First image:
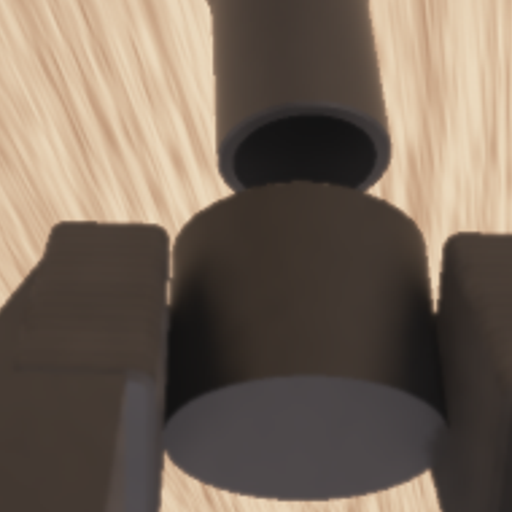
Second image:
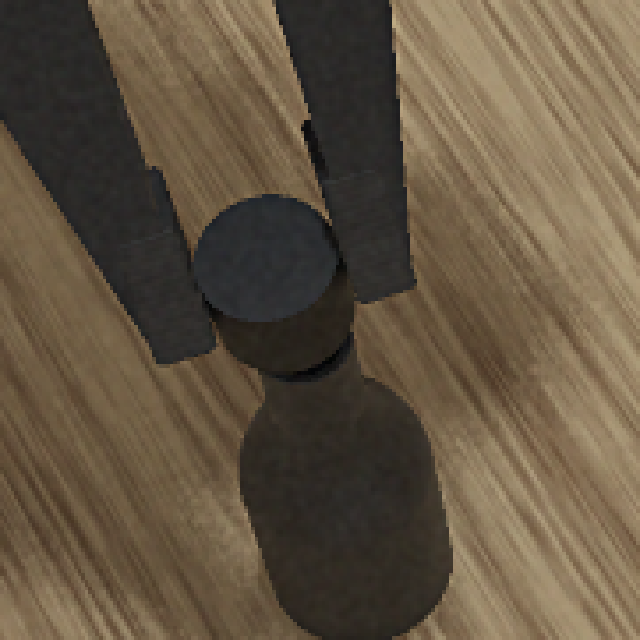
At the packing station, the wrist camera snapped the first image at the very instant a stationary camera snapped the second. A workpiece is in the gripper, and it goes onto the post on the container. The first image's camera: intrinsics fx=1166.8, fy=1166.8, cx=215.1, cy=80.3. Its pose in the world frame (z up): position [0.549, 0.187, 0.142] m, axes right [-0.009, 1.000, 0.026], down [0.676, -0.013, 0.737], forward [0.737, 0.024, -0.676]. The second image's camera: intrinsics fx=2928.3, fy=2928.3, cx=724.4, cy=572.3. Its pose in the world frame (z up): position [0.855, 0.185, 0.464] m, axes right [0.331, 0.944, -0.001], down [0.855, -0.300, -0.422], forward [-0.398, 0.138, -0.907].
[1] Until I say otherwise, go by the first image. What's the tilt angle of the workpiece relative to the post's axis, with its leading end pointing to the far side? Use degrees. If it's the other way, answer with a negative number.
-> 0

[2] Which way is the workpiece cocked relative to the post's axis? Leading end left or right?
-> right
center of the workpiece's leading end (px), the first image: [298, 256]
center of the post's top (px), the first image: [304, 161]
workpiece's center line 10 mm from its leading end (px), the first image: [302, 367]
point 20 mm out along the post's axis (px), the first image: [325, 368]
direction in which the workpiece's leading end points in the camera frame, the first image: [0.02, -0.74, 0.67]
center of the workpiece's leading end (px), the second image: [285, 312]
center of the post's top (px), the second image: [301, 339]
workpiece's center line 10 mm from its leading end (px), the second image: [273, 278]
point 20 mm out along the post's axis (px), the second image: [283, 271]
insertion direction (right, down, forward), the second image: [0.00, 0.42, 0.91]
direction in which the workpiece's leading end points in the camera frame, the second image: [0.04, 0.40, 0.92]
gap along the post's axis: 10 mm
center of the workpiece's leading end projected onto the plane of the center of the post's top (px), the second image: [294, 344]
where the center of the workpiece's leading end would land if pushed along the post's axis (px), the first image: [290, 164]

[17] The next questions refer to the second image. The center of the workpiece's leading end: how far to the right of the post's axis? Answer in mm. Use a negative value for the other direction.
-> -1
